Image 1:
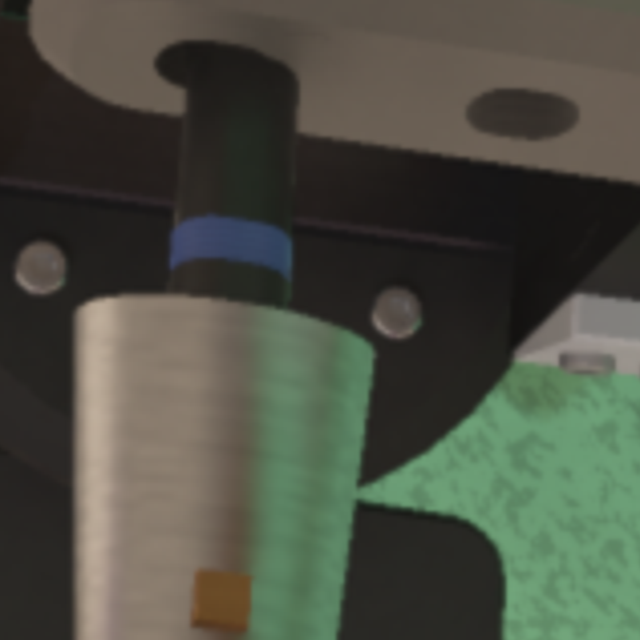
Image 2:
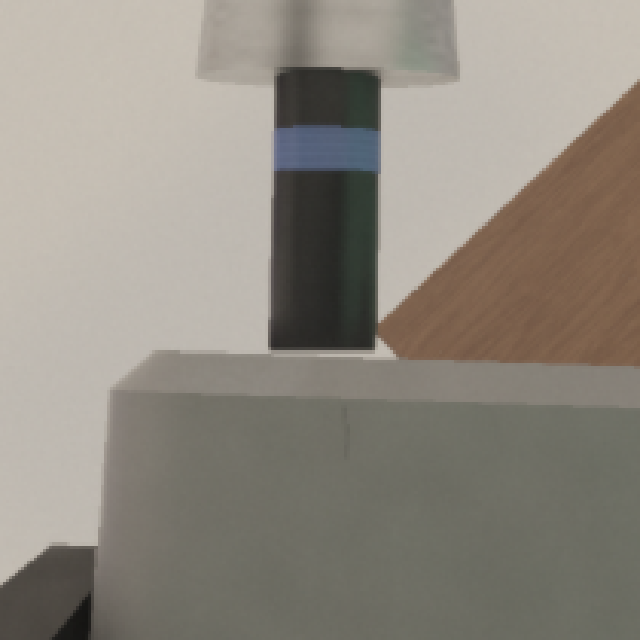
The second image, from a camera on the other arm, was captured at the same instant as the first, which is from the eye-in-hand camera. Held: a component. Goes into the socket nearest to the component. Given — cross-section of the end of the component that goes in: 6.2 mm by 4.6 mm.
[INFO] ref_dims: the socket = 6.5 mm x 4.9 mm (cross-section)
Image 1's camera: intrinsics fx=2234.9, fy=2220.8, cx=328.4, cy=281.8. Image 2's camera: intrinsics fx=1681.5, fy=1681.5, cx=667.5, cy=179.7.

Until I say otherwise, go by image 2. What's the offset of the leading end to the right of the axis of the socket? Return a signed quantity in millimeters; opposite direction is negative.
1.6

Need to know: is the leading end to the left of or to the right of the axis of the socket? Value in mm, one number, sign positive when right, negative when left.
1.6

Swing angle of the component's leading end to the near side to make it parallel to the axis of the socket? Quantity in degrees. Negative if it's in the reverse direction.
0

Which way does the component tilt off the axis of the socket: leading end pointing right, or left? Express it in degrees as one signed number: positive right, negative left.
2

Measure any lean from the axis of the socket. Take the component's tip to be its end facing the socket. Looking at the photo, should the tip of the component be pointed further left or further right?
It should be pointed further left.

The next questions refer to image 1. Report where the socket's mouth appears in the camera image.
(214, 67)

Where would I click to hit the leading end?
(243, 76)

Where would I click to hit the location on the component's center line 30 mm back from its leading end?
(208, 593)

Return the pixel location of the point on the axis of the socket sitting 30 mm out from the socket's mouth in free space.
(197, 585)

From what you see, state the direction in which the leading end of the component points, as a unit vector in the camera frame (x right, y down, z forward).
[0.04, -0.87, 0.49]

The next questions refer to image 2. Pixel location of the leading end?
(322, 352)

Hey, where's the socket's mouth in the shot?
(294, 355)

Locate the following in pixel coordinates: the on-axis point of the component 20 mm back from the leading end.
(330, 12)

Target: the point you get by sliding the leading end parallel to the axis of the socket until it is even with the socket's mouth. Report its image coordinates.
(322, 356)

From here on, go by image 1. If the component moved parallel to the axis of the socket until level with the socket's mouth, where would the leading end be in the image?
(243, 72)

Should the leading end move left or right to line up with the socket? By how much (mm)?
left, 1.6 mm

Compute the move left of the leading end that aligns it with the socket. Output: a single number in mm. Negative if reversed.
1.6
